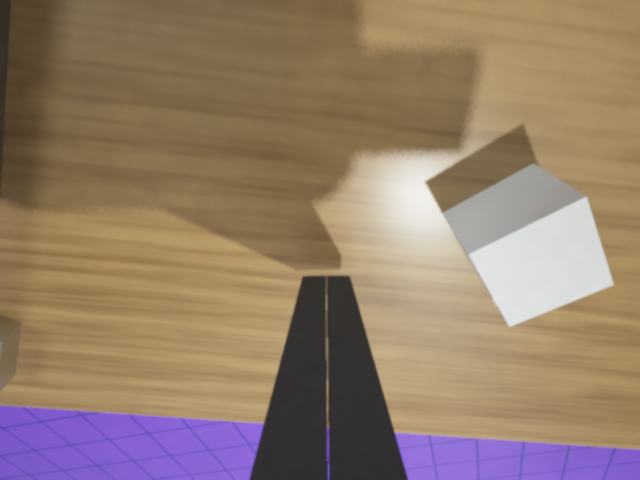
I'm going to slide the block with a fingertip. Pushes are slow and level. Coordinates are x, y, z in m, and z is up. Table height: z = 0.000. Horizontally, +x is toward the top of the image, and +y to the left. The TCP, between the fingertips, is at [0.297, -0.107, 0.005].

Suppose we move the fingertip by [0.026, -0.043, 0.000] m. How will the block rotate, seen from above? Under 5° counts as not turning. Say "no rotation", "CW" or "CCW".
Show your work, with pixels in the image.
The push goes from [326, 280] to [488, 204].
In the image, it goes mostly right.
The center of mass is at [521, 246]. Projected to the push's height, it's at [512, 236].
The push's line passes above the center of mass.
Pushing right, above the center of mass, turns it clockwise.
Answer: CW
